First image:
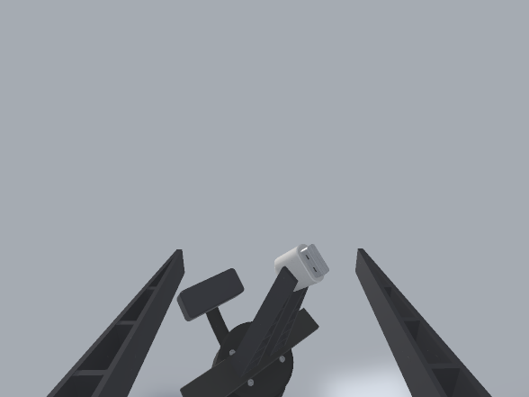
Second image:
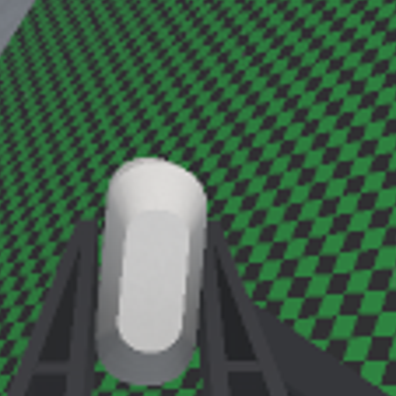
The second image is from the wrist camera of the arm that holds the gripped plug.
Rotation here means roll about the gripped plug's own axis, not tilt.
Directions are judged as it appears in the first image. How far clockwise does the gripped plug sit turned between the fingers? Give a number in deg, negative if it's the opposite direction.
-5

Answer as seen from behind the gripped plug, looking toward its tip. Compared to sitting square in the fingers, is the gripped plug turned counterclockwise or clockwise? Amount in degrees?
clockwise, 5°

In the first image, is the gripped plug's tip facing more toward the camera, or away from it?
toward
